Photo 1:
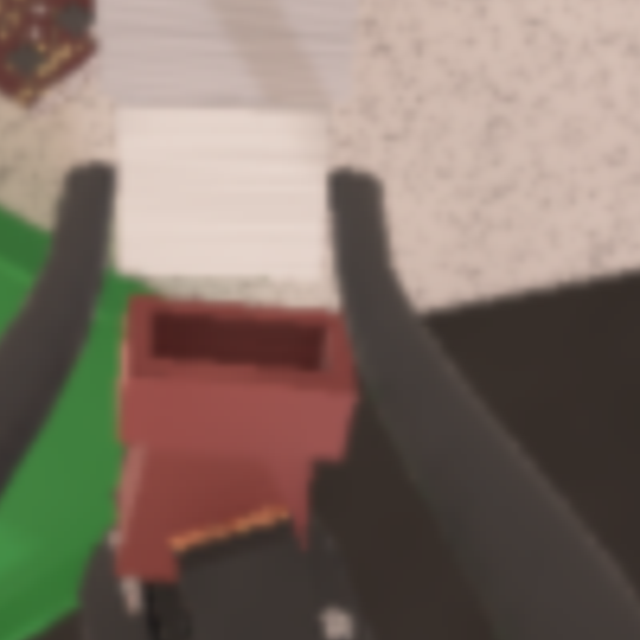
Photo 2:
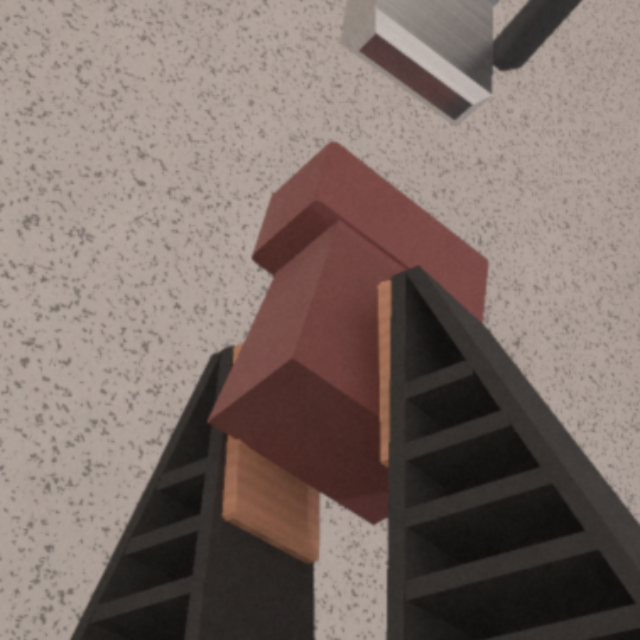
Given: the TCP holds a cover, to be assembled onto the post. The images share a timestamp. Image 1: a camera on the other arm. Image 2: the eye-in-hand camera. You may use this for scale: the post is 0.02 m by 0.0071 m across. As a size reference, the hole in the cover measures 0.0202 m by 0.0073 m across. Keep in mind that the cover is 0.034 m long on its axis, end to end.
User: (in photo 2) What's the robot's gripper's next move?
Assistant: Tilt the cover's tail end 4° right and 3° farther from the camera, pivoting on its leading end. Shift the cover 3 mm right and 8 mm closer to the camera. Then guide it straight on.

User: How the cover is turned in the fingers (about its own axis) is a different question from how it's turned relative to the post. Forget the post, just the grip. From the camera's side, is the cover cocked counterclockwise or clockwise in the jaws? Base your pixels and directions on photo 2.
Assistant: counterclockwise
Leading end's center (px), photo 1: [240, 340]
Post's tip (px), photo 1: [219, 263]
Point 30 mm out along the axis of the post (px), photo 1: [214, 457]
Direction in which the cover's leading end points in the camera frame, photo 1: [0.10, -0.78, -0.61]
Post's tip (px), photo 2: [416, 78]
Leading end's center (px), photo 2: [380, 229]
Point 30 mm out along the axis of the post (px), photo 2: [404, 241]
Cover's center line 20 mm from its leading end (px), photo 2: [356, 346]
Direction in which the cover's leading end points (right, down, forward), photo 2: [0.15, -0.70, 0.70]
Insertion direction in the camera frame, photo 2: [0.09, -0.75, 0.66]
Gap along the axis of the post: 20 mm
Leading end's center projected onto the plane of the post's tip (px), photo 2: [390, 126]
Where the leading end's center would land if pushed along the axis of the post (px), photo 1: [245, 209]
